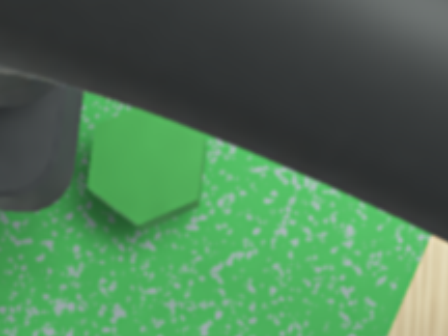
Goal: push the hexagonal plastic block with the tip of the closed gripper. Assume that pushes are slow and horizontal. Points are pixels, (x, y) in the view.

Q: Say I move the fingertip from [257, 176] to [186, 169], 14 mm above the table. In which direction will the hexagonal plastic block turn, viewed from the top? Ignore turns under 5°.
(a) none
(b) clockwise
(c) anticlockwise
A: a
